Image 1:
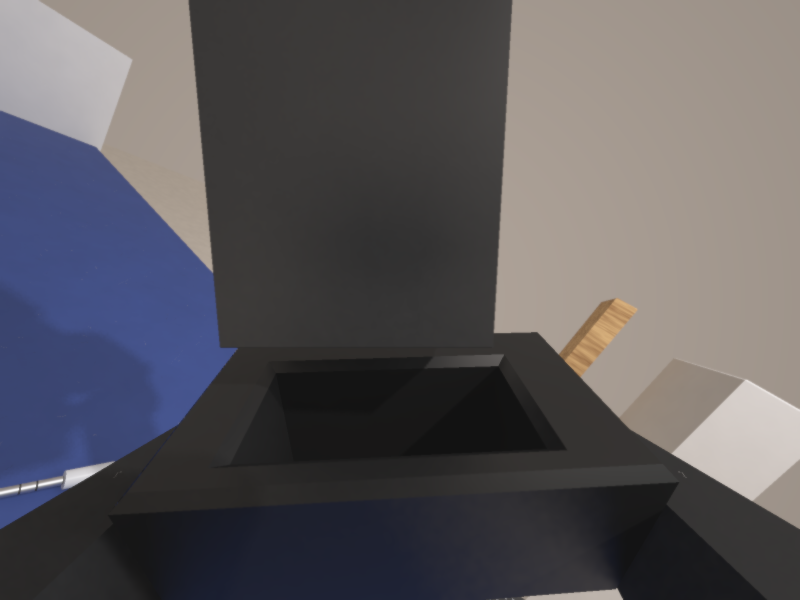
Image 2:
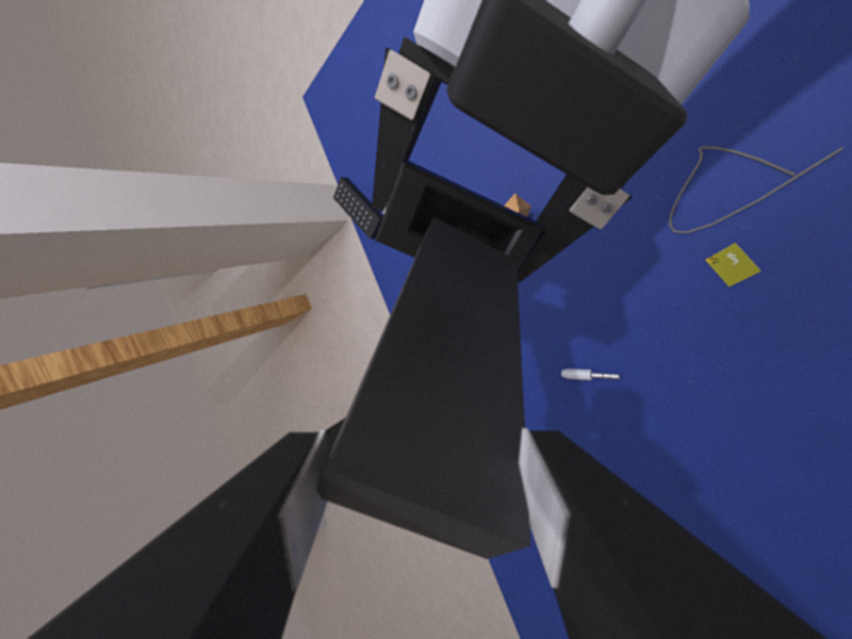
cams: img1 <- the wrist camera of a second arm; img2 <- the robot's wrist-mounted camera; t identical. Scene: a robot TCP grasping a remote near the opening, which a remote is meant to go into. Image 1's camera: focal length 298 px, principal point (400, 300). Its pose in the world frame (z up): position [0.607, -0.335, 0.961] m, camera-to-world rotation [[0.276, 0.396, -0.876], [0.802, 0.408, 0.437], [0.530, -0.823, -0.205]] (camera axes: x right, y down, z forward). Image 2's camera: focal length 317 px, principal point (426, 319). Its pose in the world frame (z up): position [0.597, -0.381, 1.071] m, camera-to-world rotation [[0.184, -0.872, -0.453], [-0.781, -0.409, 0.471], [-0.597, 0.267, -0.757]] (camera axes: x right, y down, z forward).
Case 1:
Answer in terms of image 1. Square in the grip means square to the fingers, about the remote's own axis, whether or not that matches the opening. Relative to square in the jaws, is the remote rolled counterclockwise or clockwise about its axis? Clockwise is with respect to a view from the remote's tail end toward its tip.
clockwise
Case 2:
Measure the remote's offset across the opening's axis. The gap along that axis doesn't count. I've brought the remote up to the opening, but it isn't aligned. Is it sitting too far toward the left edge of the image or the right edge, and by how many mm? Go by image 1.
The left edge, 4.6 mm
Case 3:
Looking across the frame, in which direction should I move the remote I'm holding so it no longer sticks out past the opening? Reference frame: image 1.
To the right.
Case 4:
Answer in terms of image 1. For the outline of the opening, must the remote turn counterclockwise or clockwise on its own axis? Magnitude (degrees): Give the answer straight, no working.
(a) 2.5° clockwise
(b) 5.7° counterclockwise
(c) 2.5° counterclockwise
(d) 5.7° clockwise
c
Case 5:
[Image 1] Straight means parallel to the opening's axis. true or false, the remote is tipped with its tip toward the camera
true
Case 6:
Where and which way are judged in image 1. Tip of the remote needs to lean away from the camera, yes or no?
Yes
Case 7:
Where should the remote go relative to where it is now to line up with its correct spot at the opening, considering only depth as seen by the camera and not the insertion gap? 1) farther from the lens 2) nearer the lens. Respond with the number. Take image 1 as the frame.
2
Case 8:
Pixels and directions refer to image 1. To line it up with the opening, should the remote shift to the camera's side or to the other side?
the camera's side
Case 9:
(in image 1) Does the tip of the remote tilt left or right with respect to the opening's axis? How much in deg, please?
left, 1.2°
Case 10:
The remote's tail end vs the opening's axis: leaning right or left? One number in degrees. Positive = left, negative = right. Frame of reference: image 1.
-1.2
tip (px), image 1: (363, 334)
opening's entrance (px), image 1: (391, 397)
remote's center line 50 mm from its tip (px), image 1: (358, 19)
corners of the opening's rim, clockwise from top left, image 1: (274, 366), (499, 359), (549, 440), (227, 456)
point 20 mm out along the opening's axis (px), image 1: (390, 290)
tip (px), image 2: (467, 253)
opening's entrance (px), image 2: (463, 231)
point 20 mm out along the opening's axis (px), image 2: (465, 240)
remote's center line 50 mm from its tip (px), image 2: (453, 324)
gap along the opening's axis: 8.8 mm
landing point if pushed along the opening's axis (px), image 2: (466, 248)
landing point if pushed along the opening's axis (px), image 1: (365, 373)
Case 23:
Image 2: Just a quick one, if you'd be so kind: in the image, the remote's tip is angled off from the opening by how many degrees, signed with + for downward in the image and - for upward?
-13.8°
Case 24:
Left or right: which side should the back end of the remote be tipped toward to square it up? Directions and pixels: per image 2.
Right
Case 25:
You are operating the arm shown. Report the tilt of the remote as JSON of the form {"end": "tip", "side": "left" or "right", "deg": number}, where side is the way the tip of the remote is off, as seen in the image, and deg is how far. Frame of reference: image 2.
{"end": "tip", "side": "right", "deg": 6.7}
